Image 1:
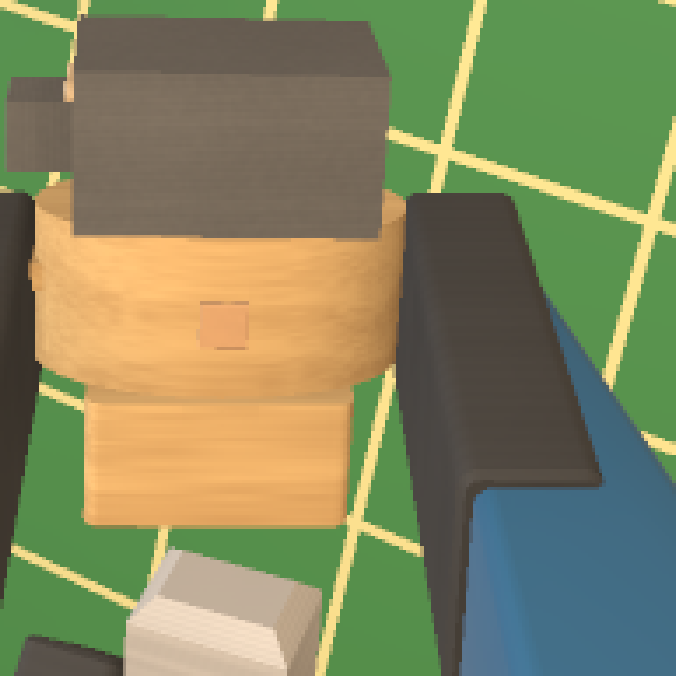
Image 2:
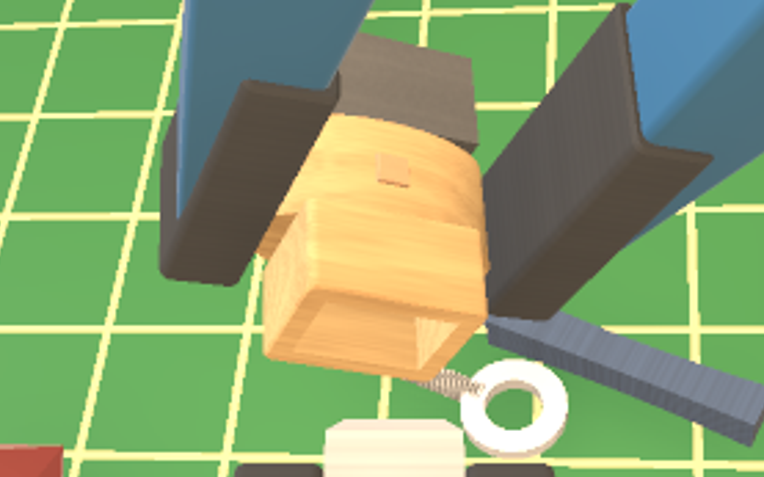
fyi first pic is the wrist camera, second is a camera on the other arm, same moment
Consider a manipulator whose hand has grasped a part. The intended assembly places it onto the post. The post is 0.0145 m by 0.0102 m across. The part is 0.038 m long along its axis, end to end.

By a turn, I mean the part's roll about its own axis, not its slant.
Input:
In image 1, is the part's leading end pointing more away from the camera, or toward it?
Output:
away
